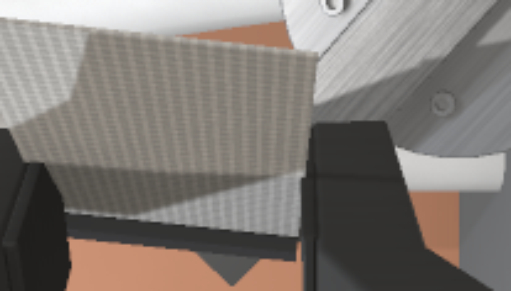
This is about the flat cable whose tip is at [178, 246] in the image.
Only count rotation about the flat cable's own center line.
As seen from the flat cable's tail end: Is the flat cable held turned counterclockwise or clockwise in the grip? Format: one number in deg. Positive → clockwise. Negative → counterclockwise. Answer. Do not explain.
+7
